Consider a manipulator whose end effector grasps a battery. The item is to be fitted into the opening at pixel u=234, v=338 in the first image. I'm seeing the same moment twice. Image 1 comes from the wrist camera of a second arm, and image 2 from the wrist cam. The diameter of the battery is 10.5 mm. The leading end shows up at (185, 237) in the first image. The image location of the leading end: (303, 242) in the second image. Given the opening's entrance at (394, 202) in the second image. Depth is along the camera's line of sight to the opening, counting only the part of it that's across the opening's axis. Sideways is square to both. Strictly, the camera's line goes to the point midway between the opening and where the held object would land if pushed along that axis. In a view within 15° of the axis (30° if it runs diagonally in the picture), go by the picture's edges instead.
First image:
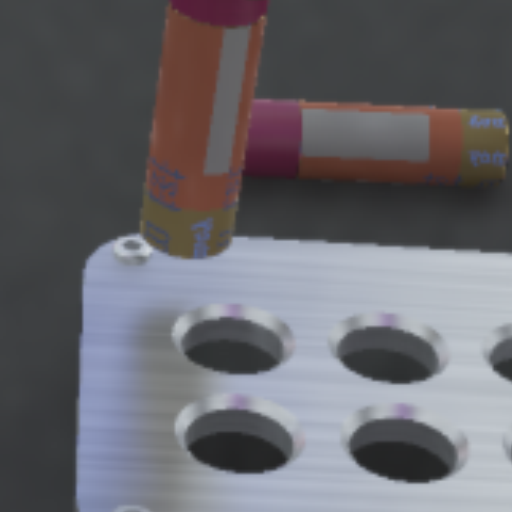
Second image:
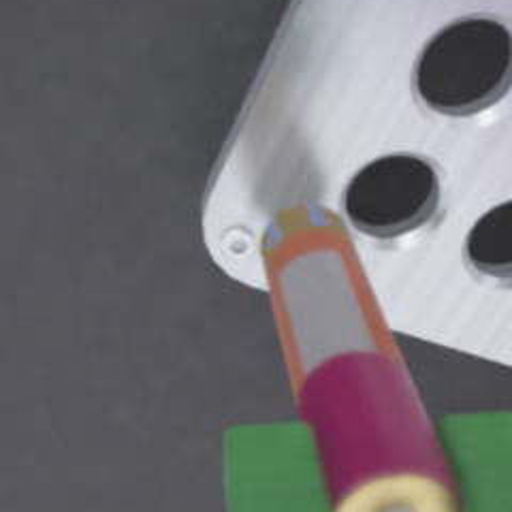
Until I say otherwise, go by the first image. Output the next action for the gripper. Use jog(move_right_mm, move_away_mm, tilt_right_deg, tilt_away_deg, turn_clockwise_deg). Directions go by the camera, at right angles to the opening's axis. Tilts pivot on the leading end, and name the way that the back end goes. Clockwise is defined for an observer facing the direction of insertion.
jog(6.7, -10.0, -2, -1, 0)
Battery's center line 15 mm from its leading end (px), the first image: (201, 119)
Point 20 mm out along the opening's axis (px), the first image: (252, 182)
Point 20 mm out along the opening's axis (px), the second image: (441, 297)
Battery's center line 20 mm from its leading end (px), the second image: (336, 342)
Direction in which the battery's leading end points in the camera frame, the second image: [-0.03, -0.53, 0.84]
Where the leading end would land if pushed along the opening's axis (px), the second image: (295, 215)
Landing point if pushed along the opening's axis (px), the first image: (180, 283)
